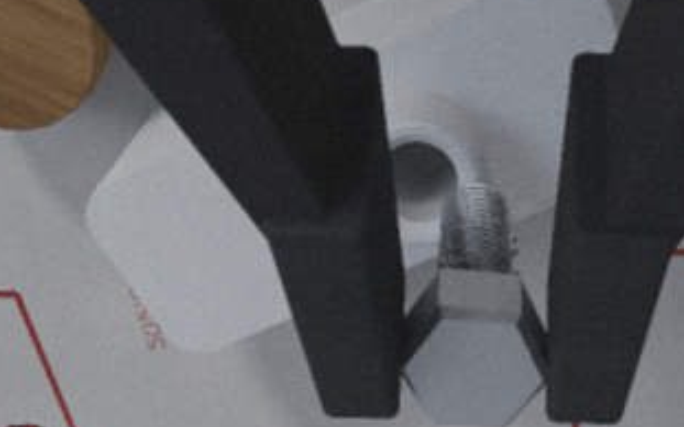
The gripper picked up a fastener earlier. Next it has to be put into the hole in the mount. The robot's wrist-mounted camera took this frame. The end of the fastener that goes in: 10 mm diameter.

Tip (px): (476,214)
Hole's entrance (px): (417,187)
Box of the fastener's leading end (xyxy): [441, 180, 510, 246]
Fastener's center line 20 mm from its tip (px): (475,288)
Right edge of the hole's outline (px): (458,193)
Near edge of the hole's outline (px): (421,145)
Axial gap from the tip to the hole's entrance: 5 mm
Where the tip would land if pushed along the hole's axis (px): (477,199)
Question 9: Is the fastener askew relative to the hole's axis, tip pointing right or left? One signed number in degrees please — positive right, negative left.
-1
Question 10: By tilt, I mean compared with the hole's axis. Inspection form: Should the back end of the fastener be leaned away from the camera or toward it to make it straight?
The back end should be leaned 3° toward the camera.
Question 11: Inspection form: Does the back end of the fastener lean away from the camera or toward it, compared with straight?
The back end leans 3° away from the camera.
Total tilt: 3 degrees
